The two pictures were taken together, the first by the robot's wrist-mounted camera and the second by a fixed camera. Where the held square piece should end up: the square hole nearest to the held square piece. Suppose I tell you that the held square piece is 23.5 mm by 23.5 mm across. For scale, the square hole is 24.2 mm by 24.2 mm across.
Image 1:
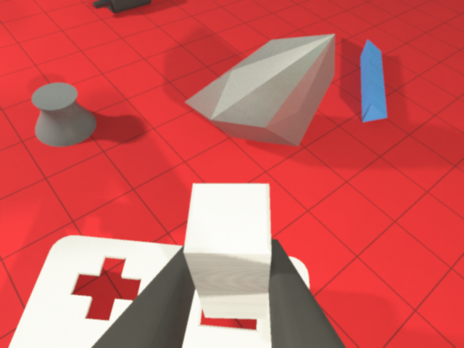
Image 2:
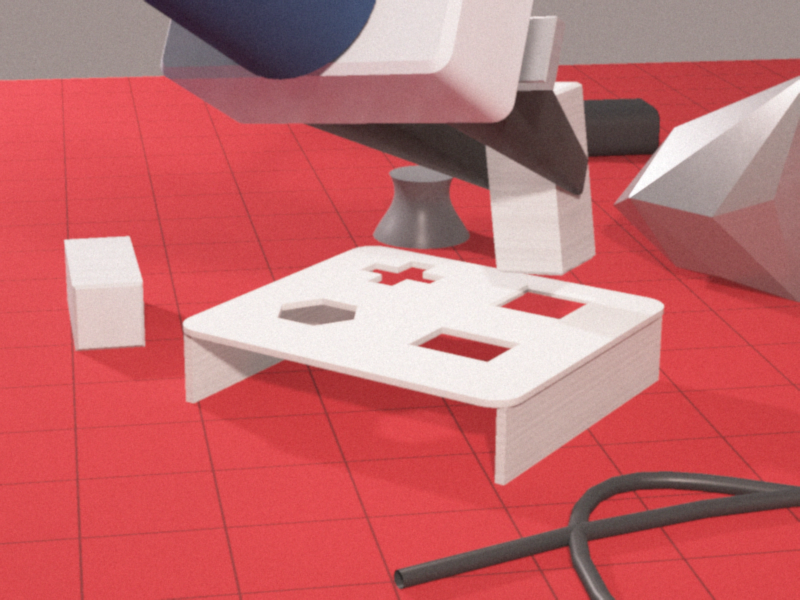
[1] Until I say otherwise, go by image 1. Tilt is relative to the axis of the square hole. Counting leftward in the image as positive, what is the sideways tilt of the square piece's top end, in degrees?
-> 7°
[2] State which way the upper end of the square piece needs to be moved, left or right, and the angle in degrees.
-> Right, 7 degrees
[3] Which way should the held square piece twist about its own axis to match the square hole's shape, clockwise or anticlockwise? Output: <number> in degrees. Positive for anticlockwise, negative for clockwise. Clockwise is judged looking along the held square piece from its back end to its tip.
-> -1
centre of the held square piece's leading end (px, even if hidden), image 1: [236, 289]
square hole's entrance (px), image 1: [230, 298]
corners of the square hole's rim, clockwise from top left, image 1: [206, 269], [258, 274], [257, 329], [199, 324]
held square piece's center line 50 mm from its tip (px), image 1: [230, 227]
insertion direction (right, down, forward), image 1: [-0.08, 0.63, 0.78]
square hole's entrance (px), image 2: [543, 301]
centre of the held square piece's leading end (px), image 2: [546, 265]
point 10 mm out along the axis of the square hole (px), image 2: [544, 272]
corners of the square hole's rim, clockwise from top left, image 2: [492, 304], [528, 285], [593, 298], [558, 318]
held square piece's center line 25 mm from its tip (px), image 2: [540, 189]
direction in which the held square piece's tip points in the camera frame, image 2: [0.10, 0.96, 0.24]
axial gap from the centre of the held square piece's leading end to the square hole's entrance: 12.8 mm
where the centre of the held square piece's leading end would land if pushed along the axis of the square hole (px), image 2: [545, 303]
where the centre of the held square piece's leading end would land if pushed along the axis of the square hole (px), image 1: [233, 300]
